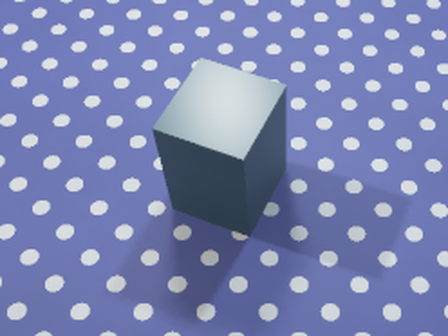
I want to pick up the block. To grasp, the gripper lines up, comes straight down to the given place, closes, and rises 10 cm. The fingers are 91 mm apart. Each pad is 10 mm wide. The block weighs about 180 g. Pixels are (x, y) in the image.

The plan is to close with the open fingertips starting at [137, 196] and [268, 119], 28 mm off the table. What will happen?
It's held firmly, and lifts cleanly.
